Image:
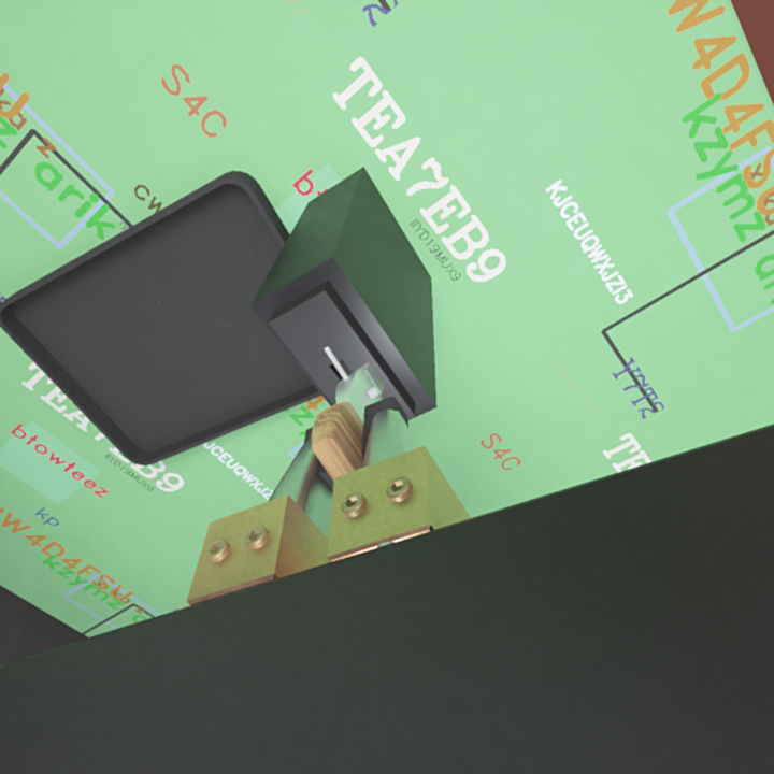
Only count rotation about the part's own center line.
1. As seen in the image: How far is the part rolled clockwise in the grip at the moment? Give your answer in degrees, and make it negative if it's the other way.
-7
